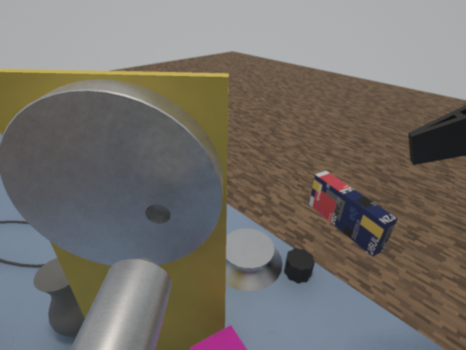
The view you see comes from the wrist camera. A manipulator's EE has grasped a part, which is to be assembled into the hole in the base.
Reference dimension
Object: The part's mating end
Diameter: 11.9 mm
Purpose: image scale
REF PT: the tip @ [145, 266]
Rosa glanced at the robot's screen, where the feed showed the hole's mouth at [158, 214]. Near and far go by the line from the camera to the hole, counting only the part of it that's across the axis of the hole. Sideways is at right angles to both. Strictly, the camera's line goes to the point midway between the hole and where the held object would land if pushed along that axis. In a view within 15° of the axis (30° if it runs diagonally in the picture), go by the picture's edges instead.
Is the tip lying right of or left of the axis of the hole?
Right
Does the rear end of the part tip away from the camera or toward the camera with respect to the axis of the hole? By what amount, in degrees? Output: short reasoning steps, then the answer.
If it were straight, the part would be seen about 53° from end-on
It's seen about 54° from end-on
Its rear end leans 54 - 53 = 1° away from the camera, so its tip points toward the camera
Final answer: Away, 1°
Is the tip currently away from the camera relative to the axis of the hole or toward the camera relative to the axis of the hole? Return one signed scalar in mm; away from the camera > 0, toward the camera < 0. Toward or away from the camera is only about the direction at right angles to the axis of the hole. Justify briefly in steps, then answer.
Tip at [145, 266], hole at [158, 214]
Gap along the axis ≈ 28.5 mm
Pushed straight in, it lands at [159, 221]
Its miss has a component of 6.3 px away from the camera
Scale that way ≈ 1.47 px/mm
Offset = 6.3 / 1.47 = 4.3 mm
Final answer: 4.3
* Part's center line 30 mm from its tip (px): [118, 339]
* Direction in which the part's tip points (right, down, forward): [0.05, -0.56, 0.83]
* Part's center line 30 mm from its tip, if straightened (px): [122, 338]
